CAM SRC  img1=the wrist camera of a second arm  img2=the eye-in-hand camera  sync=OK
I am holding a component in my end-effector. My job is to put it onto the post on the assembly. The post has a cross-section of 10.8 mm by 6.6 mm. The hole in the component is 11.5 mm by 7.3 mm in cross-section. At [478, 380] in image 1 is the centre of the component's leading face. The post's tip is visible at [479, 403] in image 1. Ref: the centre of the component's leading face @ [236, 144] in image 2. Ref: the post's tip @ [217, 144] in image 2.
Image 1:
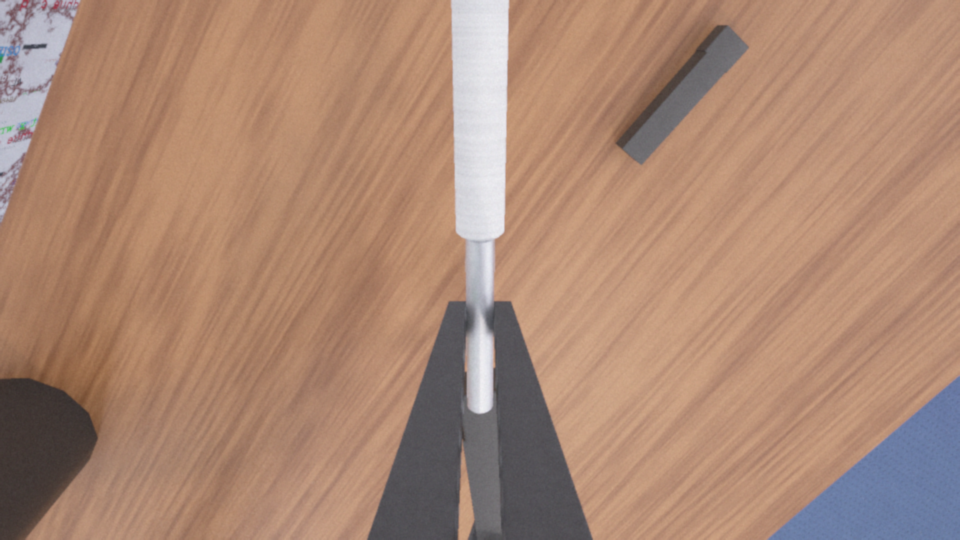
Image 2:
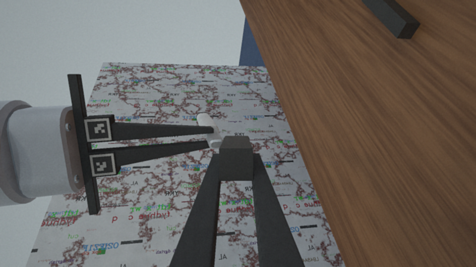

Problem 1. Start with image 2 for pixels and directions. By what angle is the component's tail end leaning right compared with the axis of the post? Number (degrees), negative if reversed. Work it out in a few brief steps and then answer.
Leading end at [236, 144]
50 mm back along its center line: [236, 156]
If it were straight, that would be at [255, 167]
The difference has a component of 18.9 px left
At about 1.99 px/mm, that's 18.9 / 1.99 = 9.5 mm
Its tail end leans asin(9.5 / 50) = 11° that way, so its leading end points right
Answer: -11
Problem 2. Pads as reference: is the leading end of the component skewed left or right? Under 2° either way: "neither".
neither
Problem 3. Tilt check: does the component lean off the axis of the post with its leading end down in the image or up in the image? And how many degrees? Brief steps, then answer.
Leading end at [236, 144]
50 mm back along its center line: [236, 156]
If it were straight, that would be at [255, 167]
The difference has a component of 12.0 px up in the image
At about 1.95 px/mm, that's 12.0 / 1.95 = 6.2 mm
Its tail end leans asin(6.2 / 50) = 7° that way, so its leading end points down in the image
Answer: down, 7°
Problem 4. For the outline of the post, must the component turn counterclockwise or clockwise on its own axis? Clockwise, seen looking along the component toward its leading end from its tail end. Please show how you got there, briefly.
Across its leading end, its midline runs from [224, 144] to [248, 144]
Matched to the post, that would run from [224, 145] to [248, 143]
So it's rolled about 2° clockwise
Answer: counterclockwise
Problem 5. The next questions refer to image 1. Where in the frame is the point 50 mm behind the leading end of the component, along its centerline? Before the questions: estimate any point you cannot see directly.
[499, 529]
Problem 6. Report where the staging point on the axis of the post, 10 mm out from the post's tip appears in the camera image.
[479, 432]
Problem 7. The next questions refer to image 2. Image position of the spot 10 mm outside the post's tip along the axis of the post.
[219, 148]
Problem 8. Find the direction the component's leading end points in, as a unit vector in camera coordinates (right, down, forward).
[0.00, -0.07, 1.00]
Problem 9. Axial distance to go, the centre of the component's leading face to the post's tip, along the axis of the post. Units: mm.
2.2 mm
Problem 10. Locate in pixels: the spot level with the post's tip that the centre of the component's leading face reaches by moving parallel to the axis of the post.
[236, 143]
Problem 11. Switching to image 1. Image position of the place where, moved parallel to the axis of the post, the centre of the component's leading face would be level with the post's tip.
[478, 374]
